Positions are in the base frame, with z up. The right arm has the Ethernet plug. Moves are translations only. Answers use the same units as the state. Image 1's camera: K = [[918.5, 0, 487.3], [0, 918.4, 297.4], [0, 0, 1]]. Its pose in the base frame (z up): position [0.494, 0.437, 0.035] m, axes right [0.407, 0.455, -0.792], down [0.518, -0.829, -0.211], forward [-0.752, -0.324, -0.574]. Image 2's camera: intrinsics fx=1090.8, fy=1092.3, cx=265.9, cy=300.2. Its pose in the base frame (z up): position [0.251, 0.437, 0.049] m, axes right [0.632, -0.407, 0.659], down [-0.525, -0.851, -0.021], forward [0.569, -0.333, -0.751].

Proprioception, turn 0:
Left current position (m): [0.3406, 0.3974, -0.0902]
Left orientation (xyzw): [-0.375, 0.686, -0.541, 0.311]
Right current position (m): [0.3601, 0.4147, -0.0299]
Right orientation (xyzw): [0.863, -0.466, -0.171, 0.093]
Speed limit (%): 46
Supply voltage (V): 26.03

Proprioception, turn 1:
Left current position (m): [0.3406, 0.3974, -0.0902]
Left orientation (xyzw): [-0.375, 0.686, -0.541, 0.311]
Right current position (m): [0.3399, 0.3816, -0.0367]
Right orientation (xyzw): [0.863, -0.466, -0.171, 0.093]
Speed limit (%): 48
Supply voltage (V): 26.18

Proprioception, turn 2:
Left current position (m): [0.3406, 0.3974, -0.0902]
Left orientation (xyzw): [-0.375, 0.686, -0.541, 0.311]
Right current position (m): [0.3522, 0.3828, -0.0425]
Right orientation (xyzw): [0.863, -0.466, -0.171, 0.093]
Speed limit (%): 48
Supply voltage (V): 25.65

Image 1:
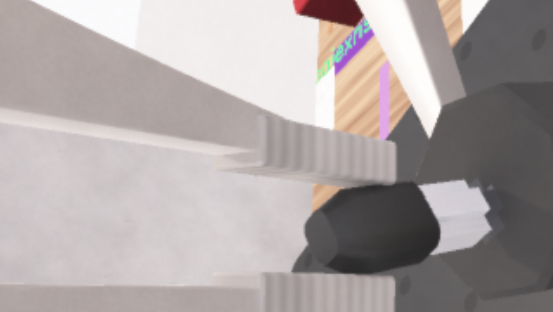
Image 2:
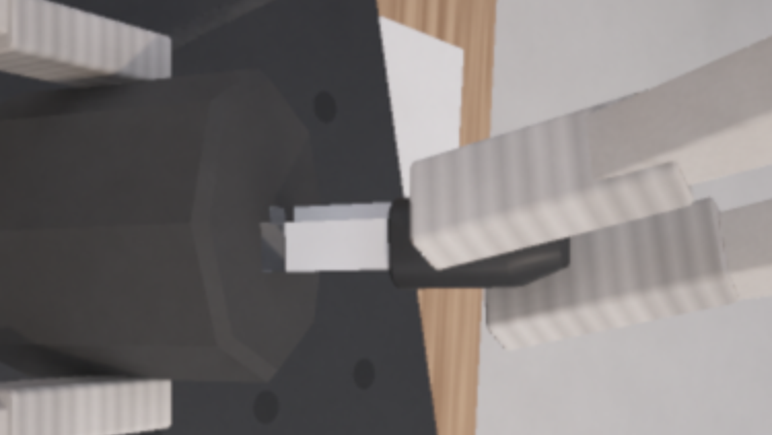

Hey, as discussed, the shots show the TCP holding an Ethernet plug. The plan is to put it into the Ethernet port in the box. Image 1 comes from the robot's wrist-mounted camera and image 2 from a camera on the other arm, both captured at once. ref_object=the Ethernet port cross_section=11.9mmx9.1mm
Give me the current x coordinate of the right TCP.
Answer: 0.3522
